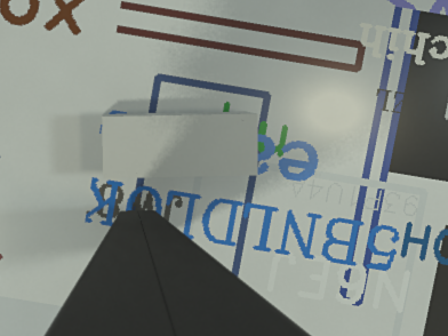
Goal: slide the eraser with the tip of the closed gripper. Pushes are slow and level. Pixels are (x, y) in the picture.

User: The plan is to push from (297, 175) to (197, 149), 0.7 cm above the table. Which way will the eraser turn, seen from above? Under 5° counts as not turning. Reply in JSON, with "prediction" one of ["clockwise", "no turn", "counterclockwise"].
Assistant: {"prediction": "no turn"}
